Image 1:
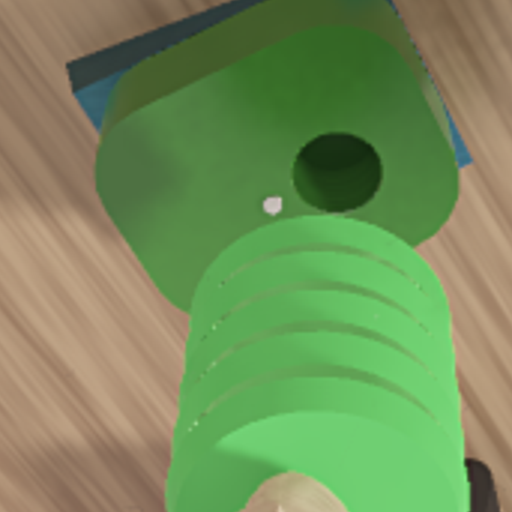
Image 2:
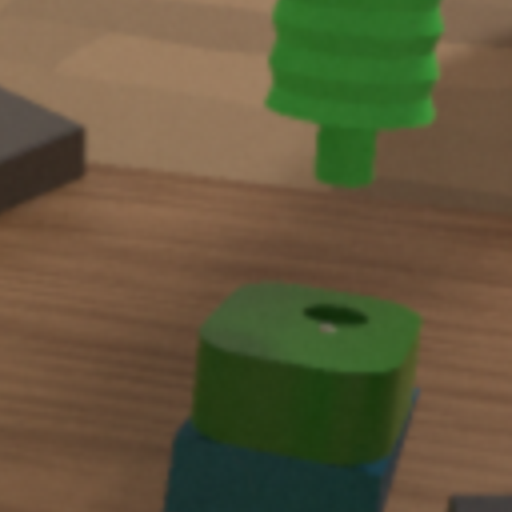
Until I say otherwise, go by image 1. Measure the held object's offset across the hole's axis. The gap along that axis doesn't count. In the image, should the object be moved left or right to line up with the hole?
Right
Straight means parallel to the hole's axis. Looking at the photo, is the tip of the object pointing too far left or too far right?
It's pointing too far right.
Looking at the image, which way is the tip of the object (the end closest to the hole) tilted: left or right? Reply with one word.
right
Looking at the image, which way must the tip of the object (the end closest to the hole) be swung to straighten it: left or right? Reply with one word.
left
